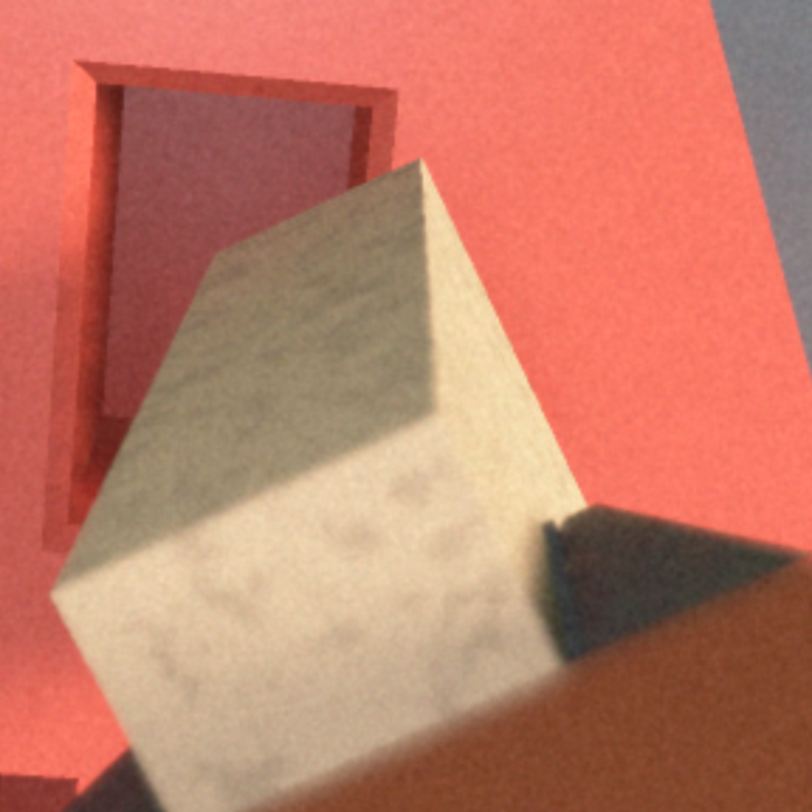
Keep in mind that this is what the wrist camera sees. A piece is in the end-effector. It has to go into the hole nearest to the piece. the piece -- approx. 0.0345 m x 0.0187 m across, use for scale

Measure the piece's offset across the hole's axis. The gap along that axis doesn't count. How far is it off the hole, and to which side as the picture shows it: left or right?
16.1 mm to the right
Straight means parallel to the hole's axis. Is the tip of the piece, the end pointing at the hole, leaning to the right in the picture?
Yes
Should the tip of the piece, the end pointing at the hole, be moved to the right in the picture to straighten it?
No
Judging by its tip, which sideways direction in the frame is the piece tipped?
Right
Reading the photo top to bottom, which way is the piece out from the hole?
Toward the bottom
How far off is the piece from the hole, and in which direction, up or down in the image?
3.9 mm down
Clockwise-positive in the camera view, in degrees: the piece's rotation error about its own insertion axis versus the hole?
-31°
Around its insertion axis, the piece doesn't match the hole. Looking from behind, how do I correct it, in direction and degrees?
Clockwise by 31°
